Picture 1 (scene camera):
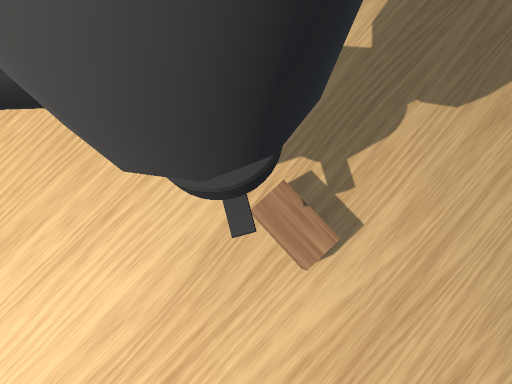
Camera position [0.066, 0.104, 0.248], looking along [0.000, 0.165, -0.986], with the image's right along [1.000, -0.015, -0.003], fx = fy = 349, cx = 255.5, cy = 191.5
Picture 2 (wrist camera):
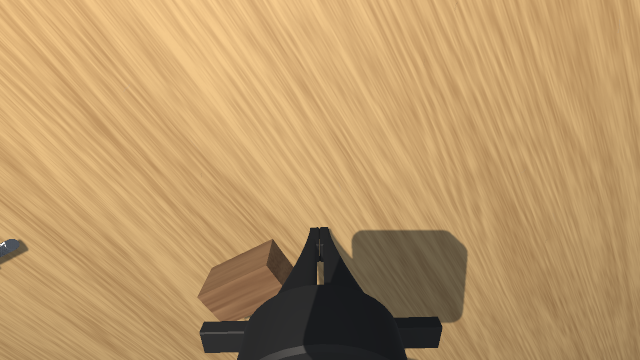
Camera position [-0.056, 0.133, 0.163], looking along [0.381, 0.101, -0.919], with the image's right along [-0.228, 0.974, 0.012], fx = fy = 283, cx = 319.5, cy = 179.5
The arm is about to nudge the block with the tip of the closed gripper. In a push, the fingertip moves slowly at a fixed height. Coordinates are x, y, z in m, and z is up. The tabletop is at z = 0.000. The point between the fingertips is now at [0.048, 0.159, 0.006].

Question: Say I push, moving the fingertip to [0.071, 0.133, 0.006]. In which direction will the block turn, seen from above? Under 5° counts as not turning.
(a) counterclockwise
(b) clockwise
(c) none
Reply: c

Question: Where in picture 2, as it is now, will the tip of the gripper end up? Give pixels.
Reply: [274, 256]

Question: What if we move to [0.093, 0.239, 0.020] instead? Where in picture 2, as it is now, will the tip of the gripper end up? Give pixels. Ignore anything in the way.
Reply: [416, 320]

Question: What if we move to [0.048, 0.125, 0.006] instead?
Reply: [268, 225]
